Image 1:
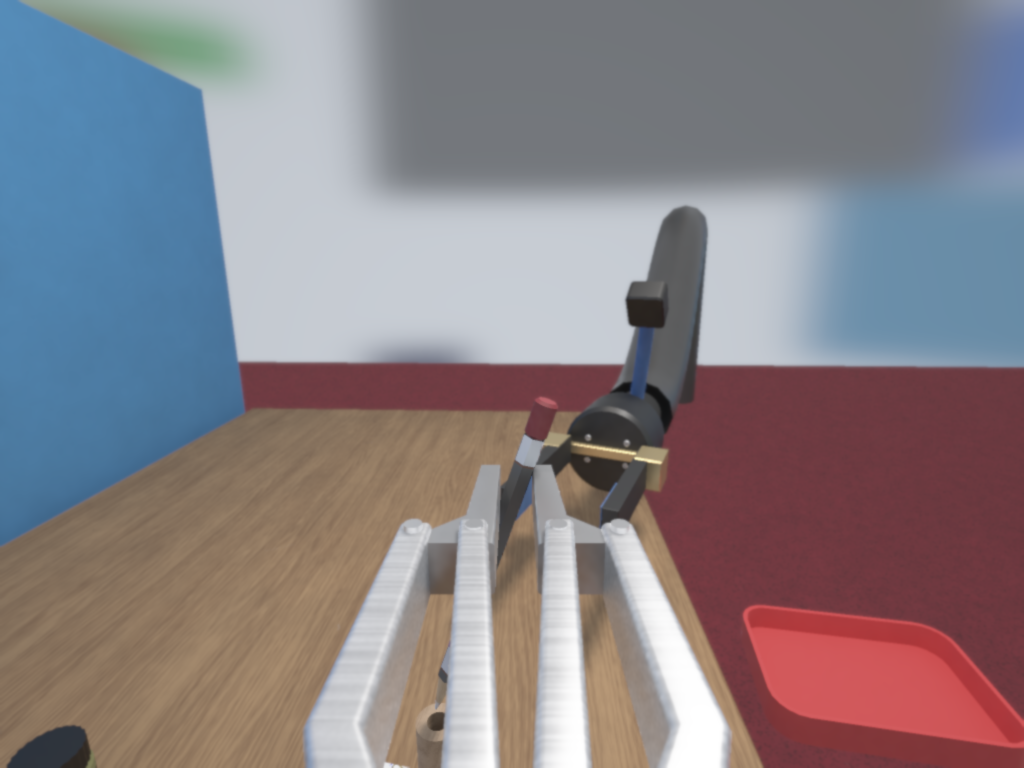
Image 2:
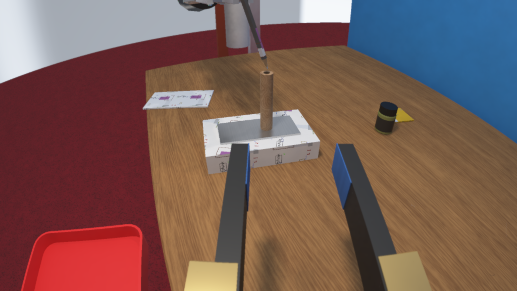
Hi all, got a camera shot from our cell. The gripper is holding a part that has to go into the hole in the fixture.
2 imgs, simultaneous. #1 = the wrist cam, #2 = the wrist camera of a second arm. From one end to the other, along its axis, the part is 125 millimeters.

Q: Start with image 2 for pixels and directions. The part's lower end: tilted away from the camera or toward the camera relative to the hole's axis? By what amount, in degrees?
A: away, 8°

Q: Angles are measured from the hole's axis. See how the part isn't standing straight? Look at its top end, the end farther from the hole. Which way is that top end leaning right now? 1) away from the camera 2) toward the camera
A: 2

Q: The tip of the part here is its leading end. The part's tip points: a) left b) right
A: b

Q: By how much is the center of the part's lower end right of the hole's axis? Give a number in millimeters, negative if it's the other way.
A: 1.1

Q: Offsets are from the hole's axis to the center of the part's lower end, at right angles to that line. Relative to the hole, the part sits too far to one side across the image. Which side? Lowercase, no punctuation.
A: right
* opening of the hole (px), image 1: [438, 721]
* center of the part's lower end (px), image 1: [435, 708]
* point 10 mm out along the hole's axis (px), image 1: [437, 699]
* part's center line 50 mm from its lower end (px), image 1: [476, 597]
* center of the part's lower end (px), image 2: [267, 69]
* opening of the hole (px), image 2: [266, 72]
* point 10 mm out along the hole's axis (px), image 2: [266, 65]
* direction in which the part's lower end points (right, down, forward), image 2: [0.29, 0.69, 0.66]
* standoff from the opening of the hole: 4.7 mm
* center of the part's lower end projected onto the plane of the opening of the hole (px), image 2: [267, 72]
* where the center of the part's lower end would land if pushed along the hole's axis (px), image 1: [436, 719]
